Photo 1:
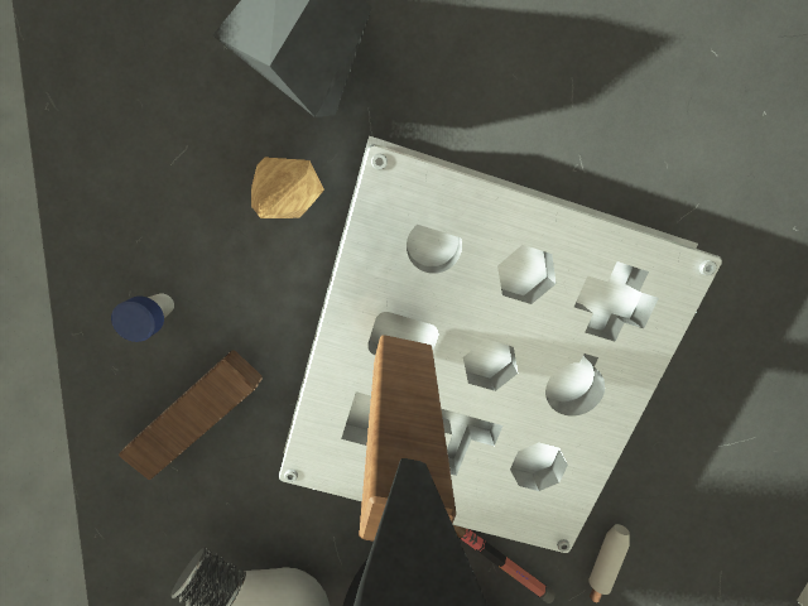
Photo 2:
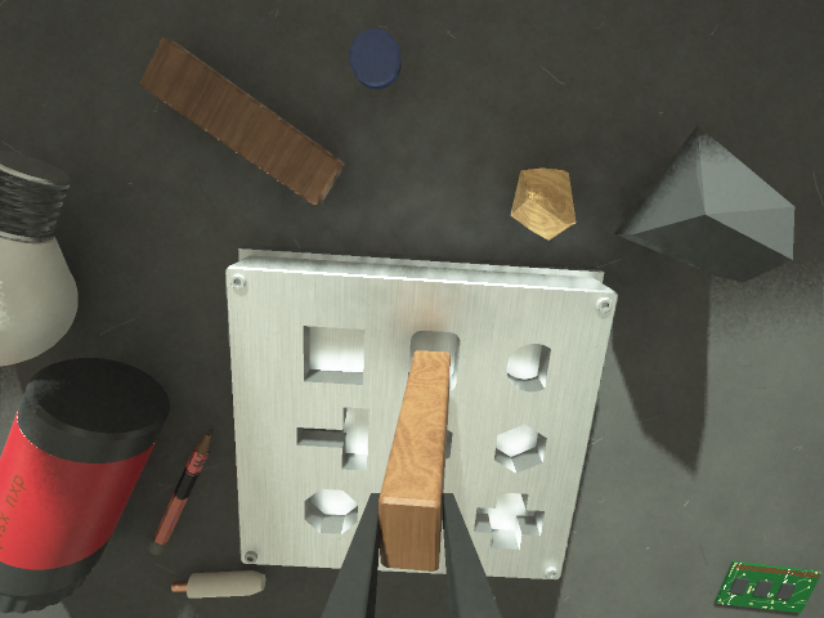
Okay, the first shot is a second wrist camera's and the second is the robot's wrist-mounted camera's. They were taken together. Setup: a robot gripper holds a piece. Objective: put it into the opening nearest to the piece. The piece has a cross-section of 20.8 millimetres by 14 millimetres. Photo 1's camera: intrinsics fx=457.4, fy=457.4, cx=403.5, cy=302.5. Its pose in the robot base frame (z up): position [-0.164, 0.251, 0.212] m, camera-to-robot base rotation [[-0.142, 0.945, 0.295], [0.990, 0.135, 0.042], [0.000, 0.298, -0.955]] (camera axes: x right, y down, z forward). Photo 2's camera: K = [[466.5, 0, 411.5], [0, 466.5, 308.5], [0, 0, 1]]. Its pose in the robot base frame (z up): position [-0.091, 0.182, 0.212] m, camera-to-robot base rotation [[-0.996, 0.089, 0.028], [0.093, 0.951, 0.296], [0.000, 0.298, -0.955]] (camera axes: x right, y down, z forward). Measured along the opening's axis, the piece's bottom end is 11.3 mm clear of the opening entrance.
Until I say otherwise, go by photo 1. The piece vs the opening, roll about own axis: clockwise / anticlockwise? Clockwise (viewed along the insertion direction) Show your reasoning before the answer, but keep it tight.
Across its tip, its midline runs from [379, 349] to [426, 358]
Matched to the opening, that would run from [379, 347] to [425, 359]
So it's rolled about 4° anticlockwise
Answer: Anticlockwise
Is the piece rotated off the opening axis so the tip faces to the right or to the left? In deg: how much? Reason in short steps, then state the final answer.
Tip at [402, 353]
50 mm back along its center line: [405, 439]
If it were straight, that would be at [402, 423]
The difference has a component of 2.6 px to the right
At about 3.43 px/mm, that's 2.6 / 3.43 = 0.8 mm
Its rear end leans asin(0.8 / 50) = 1° that way, so its tip points to the left
Answer: 1° left
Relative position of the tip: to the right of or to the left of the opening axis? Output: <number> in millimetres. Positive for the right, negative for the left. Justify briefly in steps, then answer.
Tip at [402, 353], opening at [402, 340]
Gap along the axis ≈ 11.3 mm
Pushed straight in, it lands at [403, 342]
Its miss has a component of 0.1 px to the right
Scale that way ≈ 2.4 px/mm
Offset = 0.1 / 2.4 = 0.0 mm
Answer: 0.0
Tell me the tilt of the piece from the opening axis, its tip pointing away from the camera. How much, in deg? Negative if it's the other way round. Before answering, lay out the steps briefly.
Tip at [402, 353]
50 mm back along its center line: [405, 439]
If it were straight, that would be at [402, 423]
The difference has a component of 16.8 px further from the camera
At about 2.99 px/mm, that's 16.8 / 2.99 = 5.6 mm
Its rear end leans asin(5.6 / 50) = 6° that way, so its tip points nearer to the camera
Answer: -6
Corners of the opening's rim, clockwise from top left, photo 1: [378, 308], [441, 327], [426, 370], [365, 352]
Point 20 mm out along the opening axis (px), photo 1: [402, 360]
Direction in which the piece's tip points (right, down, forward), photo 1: [-0.01, -0.40, 0.91]
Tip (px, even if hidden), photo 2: [432, 374]
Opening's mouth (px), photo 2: [433, 362]
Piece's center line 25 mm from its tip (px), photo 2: [427, 408]
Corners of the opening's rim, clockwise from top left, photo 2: [411, 329], [461, 332], [455, 393], [407, 390]
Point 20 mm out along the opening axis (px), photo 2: [436, 383]
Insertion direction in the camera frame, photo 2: [0.00, -0.30, 0.95]
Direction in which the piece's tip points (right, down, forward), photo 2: [0.11, -0.33, 0.94]
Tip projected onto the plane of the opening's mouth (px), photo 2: [430, 362]
